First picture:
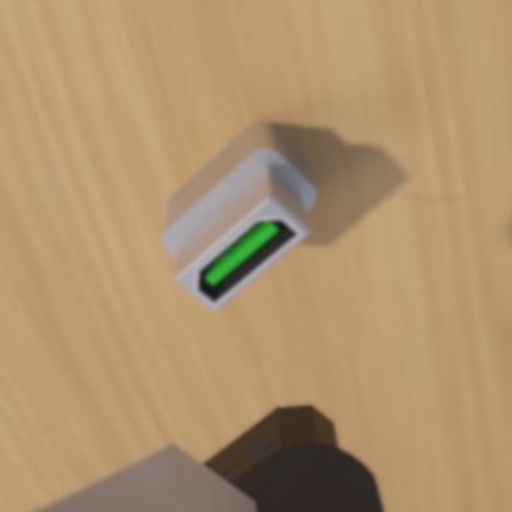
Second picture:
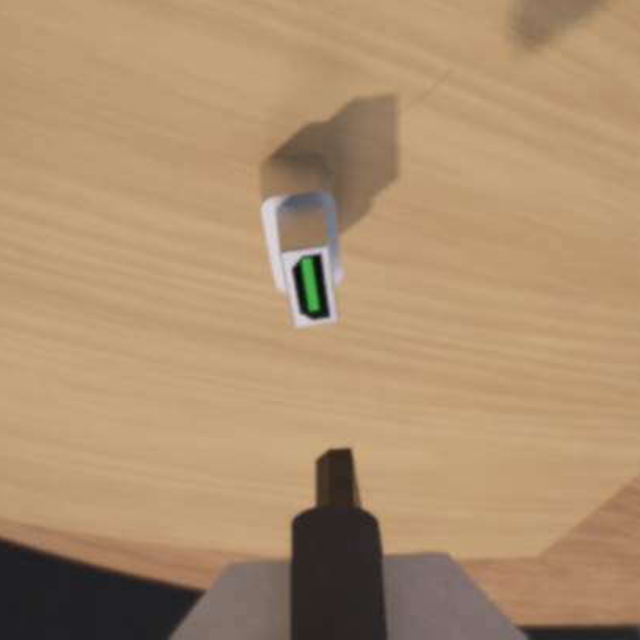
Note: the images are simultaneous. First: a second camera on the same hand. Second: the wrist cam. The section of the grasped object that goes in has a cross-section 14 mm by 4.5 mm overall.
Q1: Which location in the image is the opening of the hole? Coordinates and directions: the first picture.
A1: [241, 258]
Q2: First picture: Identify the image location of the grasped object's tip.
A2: [252, 452]
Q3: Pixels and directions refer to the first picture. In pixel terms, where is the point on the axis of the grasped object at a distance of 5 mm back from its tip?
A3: [254, 491]
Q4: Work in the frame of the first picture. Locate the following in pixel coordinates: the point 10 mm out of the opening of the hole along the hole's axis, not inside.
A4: [245, 305]
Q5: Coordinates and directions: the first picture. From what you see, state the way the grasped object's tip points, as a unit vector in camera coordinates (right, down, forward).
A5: [-0.05, -0.18, 0.98]
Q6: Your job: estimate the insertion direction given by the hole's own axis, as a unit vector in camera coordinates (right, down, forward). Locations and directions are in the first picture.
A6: [-0.09, -0.33, 0.94]
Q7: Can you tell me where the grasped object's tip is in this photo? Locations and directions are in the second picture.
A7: [339, 479]
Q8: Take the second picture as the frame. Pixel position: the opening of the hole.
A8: [310, 289]
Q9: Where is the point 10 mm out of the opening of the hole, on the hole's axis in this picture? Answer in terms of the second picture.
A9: [319, 339]
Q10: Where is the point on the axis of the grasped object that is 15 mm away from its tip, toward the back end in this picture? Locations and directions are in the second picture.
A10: [342, 591]
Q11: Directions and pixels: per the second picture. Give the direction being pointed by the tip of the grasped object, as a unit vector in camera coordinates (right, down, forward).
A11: [-0.11, -0.56, 0.82]
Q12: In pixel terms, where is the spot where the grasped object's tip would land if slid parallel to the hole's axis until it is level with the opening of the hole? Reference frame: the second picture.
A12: [306, 289]
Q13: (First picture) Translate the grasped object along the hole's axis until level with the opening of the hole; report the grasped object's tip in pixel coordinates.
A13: [237, 254]
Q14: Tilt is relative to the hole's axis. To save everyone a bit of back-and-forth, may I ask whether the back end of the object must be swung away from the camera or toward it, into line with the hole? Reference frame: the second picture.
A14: Away
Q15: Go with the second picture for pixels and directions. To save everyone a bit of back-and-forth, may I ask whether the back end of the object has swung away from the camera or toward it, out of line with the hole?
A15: Toward
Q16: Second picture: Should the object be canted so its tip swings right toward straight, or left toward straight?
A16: Left
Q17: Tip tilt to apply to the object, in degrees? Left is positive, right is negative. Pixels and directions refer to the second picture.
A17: +8°
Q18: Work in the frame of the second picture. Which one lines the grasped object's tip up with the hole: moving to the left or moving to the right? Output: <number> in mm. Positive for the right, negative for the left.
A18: 0.7
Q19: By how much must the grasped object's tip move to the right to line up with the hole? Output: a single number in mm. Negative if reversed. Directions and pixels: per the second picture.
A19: 0.7
